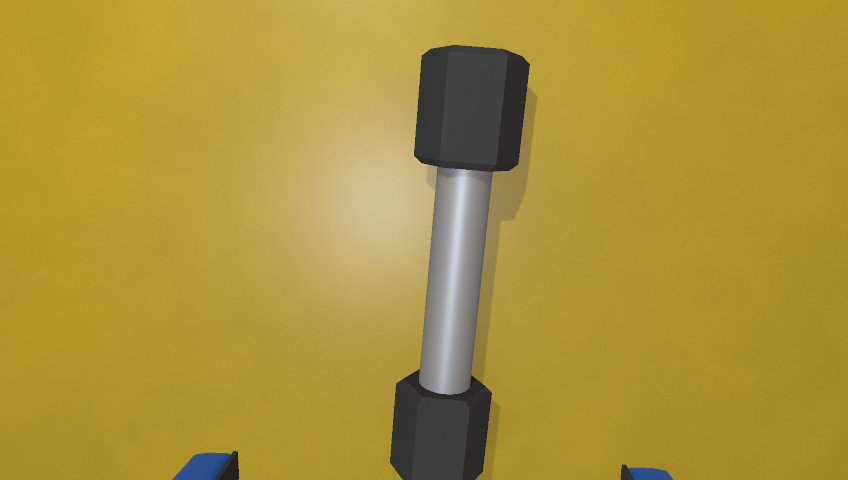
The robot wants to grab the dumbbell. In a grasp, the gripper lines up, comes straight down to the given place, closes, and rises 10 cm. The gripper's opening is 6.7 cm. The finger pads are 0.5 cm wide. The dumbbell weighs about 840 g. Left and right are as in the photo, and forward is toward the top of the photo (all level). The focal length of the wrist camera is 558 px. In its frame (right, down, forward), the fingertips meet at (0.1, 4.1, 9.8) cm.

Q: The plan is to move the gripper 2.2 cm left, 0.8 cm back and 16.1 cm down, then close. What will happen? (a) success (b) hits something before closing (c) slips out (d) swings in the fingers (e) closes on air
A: b

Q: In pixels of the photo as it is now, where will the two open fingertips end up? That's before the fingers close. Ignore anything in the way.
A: (320, 273) and (465, 276)

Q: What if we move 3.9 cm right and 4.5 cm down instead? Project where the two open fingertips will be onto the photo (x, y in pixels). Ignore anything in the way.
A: (456, 363) and (724, 371)

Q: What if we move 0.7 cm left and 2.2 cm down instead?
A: (244, 403) and (555, 413)

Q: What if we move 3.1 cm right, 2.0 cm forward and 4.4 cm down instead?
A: (422, 288) and (700, 295)
